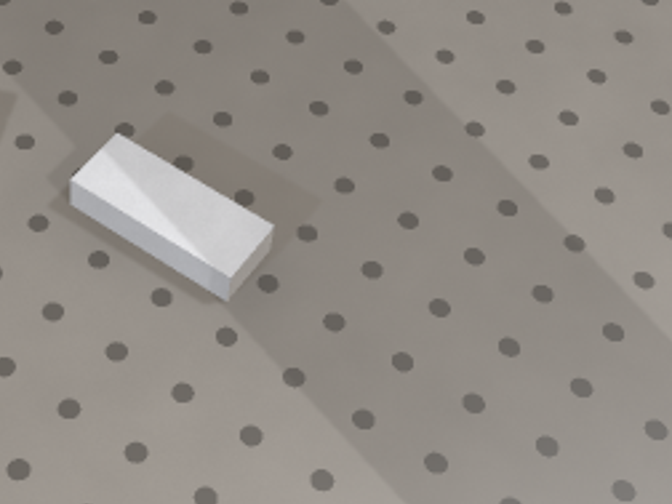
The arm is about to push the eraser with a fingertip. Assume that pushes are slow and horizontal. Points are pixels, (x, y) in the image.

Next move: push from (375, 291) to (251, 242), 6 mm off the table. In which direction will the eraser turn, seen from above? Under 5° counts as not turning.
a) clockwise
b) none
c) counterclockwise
b
